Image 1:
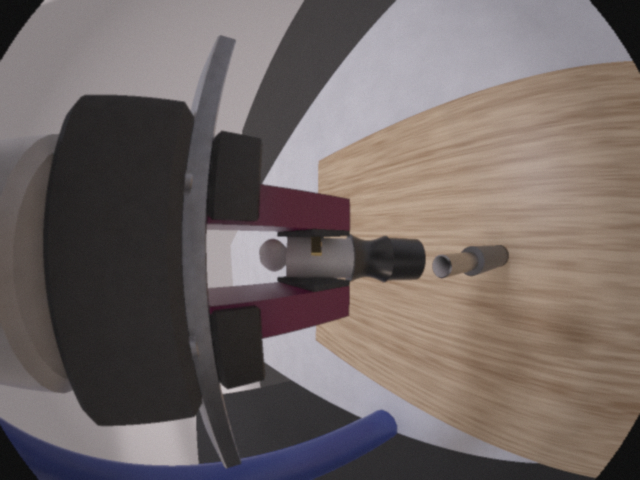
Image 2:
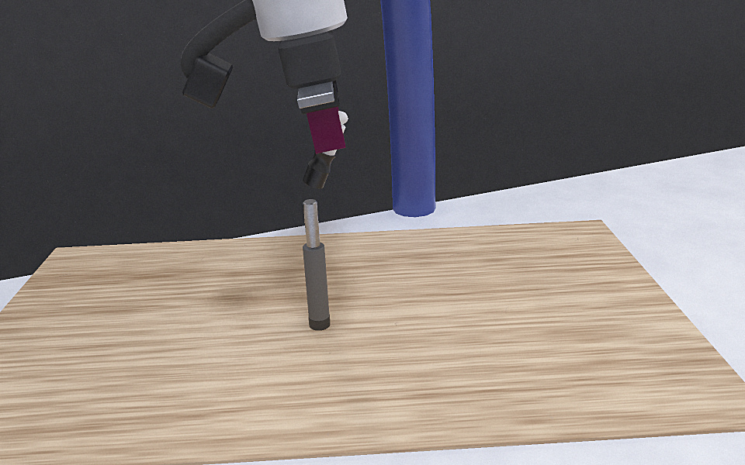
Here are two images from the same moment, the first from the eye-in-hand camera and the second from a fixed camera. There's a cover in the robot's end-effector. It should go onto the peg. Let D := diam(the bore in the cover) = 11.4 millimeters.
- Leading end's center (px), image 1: (415, 259)
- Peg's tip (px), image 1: (440, 266)
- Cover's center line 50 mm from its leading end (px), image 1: (285, 256)
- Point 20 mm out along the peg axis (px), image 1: (415, 270)
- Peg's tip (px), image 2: (309, 201)
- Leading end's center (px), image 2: (312, 183)
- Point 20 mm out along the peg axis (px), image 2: (307, 176)
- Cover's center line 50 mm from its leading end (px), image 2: (336, 123)
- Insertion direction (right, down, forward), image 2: [0.04, 0.91, 0.41]
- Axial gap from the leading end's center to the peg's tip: 16 mm
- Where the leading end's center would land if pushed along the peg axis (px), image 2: (314, 202)
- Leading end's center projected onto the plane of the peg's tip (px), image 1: (434, 257)

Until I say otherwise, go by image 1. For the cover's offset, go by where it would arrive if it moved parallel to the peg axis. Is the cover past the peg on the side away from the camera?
Yes

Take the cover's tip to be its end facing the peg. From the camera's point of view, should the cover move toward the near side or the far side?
Toward the near side.

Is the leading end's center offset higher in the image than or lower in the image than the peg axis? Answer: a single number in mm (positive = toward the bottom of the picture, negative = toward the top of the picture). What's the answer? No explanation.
-4

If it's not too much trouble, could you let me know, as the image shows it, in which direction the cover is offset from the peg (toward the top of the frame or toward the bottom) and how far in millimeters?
Toward the top of the frame, 4 mm

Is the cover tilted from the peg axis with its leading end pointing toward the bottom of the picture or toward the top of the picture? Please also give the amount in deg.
Down, 6°

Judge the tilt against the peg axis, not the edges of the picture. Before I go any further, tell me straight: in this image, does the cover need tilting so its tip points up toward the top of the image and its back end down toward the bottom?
Yes

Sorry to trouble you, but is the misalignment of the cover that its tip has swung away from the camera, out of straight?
No

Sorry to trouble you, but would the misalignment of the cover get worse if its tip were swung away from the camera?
No

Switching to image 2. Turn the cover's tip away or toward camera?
toward

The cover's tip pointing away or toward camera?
away
